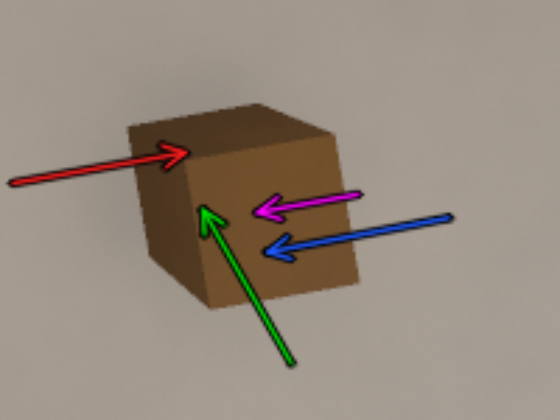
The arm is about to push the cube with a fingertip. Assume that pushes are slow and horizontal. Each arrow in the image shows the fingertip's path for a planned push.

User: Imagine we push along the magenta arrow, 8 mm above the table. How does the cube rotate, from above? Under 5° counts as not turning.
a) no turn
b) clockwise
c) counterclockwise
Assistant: b

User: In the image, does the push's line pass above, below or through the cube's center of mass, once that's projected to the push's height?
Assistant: Below it

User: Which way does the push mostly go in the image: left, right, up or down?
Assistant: left
